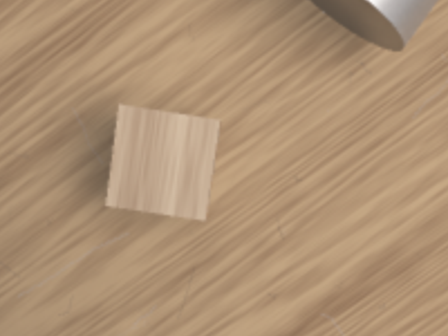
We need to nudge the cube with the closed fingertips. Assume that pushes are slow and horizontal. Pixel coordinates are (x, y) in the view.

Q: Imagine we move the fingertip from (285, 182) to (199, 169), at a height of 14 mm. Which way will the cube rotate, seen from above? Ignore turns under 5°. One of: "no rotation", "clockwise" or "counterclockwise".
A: no rotation
